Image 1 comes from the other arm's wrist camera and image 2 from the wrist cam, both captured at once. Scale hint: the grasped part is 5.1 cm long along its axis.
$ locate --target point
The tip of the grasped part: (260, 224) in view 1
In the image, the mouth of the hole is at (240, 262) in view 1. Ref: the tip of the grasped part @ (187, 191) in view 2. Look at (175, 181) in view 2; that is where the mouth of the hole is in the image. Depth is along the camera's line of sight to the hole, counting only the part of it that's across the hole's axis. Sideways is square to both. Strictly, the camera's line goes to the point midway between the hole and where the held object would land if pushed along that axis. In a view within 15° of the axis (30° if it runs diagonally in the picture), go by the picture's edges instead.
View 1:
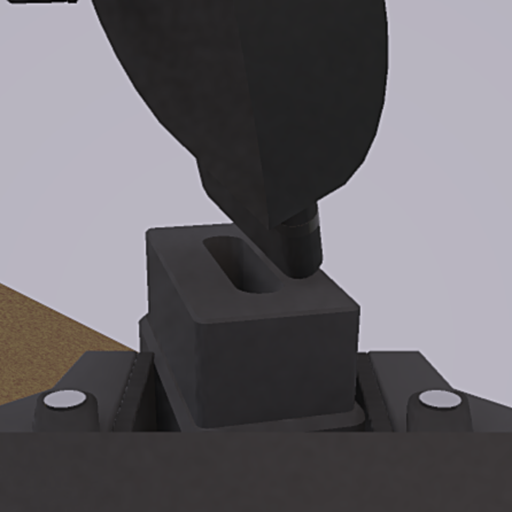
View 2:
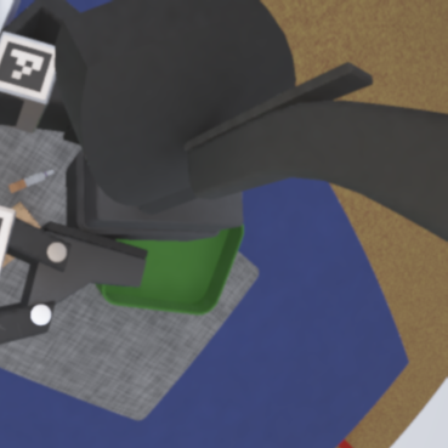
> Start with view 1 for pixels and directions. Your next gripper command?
Tilt the grasped part's rear end 8 deg right and 31 deg farther from the camera, pivoting on its leading end. Turn it 17 deg clockwise, as seen from its rear end. Shift the grasped part 3 mm left and 2 mm closer to the camera. Then guide it straight in.
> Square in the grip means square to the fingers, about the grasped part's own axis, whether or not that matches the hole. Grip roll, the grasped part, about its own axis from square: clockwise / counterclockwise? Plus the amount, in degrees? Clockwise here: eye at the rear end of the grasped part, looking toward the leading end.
counterclockwise, 20 deg
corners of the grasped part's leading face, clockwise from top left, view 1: (200, 188), (230, 171), (327, 264), (294, 284)
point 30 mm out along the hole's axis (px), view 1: (241, 13)
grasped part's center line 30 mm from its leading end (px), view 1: (223, 18)
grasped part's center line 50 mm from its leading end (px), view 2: (164, 16)
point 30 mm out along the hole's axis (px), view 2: (246, 147)
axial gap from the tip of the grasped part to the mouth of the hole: 5 mm
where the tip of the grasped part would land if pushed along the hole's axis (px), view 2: (179, 194)
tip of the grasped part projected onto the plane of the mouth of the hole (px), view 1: (260, 258)
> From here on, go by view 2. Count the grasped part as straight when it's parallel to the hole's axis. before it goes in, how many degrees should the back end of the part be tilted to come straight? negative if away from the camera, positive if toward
-19°
